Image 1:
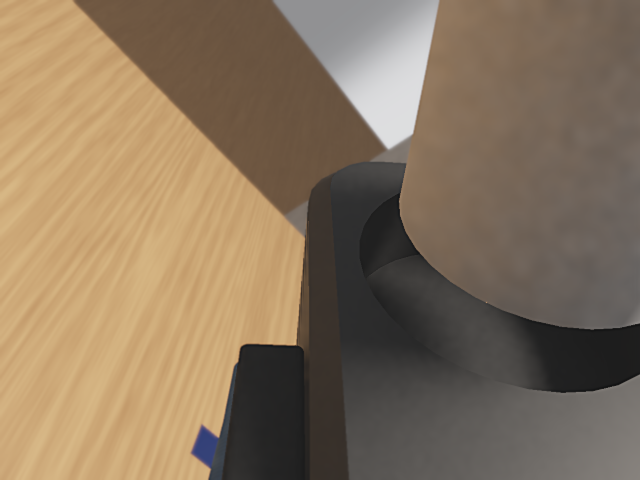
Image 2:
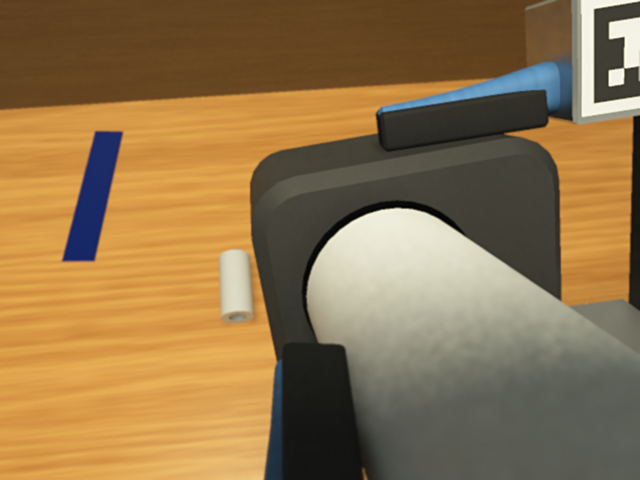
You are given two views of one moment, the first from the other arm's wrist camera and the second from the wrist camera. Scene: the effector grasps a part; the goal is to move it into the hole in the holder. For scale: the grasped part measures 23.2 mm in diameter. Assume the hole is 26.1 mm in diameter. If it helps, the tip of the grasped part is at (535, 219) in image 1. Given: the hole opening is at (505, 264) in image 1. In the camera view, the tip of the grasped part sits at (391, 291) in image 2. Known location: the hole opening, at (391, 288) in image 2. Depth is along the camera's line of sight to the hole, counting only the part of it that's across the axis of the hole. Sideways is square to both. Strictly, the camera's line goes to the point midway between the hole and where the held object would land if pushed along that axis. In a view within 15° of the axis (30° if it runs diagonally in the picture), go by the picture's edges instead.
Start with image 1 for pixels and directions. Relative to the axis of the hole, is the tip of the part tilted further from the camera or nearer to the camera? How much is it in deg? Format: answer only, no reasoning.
further, 3°

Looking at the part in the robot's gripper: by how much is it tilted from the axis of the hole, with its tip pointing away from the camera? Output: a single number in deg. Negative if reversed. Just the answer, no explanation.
+3

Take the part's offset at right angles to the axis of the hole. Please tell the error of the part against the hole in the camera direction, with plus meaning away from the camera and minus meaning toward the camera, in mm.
+1.7 mm

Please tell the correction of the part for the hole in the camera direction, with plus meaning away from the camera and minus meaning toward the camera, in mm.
-1.7 mm

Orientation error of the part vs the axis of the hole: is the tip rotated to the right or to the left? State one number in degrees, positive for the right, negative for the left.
0
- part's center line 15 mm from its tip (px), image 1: (612, 44)
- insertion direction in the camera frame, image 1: [-0.08, 0.77, 0.64]
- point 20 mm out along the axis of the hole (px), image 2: (440, 357)
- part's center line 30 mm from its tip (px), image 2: (504, 437)
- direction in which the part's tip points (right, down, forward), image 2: [-0.18, -0.30, 0.94]
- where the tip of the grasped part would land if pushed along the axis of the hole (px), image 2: (383, 280)
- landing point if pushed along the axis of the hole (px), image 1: (519, 257)

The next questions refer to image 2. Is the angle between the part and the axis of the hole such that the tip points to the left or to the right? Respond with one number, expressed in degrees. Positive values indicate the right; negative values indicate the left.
-3

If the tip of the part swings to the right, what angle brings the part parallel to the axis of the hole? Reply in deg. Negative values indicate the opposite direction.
+3

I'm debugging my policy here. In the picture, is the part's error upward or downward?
Upward

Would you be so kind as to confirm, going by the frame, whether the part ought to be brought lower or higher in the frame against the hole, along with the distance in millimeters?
Lower, 1.4 mm
